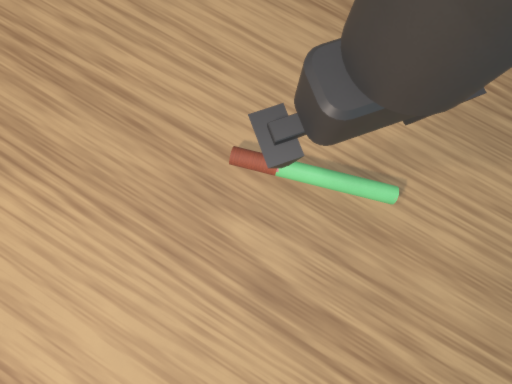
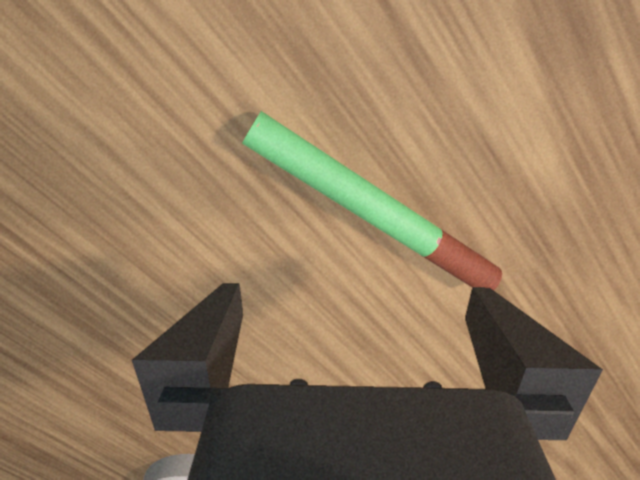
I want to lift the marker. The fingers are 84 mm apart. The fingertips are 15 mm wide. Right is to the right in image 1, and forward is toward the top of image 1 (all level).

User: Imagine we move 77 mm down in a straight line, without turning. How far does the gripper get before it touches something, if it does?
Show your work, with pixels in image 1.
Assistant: Path of the gripper's tip: (343, 135) to (318, 166)
Height above the table: 62 mm to -15 mm
After 48 mm, a finger hits the marker at (276, 166).
Answer: About 48 mm
